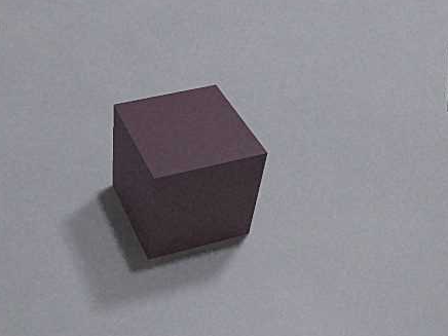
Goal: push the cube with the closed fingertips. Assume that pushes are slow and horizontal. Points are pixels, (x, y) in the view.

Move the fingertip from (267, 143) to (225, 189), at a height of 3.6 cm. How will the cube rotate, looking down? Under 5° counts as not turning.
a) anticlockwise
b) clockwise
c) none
b
